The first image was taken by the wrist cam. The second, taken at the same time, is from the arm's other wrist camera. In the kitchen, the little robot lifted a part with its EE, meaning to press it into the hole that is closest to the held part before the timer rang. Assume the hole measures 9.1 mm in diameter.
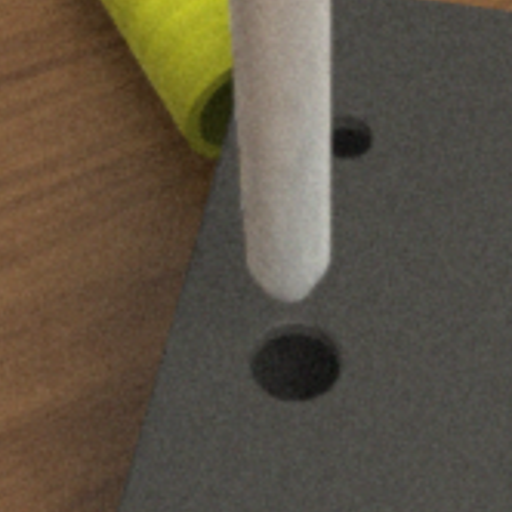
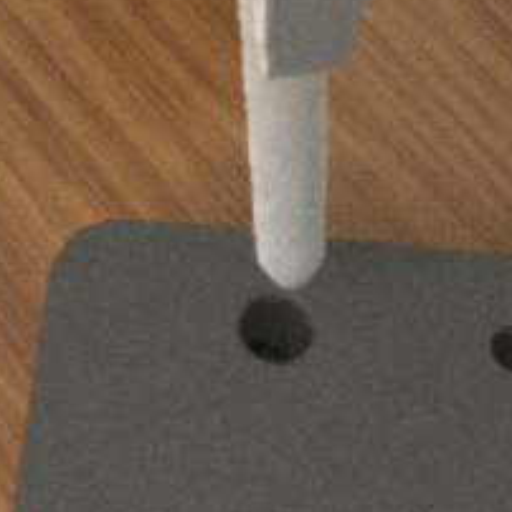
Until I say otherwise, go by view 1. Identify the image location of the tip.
(288, 278)
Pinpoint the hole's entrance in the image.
(295, 359)
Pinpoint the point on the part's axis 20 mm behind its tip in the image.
(284, 168)
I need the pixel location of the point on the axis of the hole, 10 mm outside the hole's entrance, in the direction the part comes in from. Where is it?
(296, 300)
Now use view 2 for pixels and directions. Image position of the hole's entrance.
(277, 327)
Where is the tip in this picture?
(291, 269)
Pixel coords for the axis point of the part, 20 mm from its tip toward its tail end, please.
(288, 179)
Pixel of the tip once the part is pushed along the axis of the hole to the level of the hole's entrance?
(276, 320)
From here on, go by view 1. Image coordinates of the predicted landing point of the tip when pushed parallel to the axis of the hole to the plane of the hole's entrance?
(287, 359)
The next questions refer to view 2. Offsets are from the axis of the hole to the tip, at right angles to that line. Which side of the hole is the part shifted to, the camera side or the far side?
The far side, 0.8 mm.
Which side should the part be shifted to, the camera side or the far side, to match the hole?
The camera side, 0.8 mm.
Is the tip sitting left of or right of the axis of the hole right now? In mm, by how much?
0.3 mm left
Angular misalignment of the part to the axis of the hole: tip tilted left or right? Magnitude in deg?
8° right
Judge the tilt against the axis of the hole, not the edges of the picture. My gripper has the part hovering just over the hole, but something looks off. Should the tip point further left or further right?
Further left.
